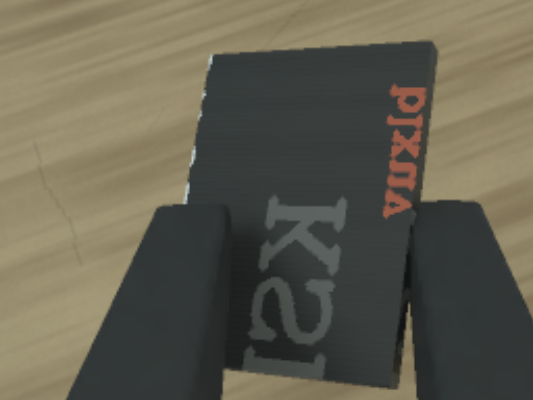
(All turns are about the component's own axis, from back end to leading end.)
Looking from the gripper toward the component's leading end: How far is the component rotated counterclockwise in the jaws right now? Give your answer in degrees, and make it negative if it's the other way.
23
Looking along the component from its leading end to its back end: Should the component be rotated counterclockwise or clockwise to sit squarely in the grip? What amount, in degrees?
Counterclockwise, 23°
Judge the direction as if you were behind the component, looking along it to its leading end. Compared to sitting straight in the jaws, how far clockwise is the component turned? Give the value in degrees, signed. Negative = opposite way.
-23
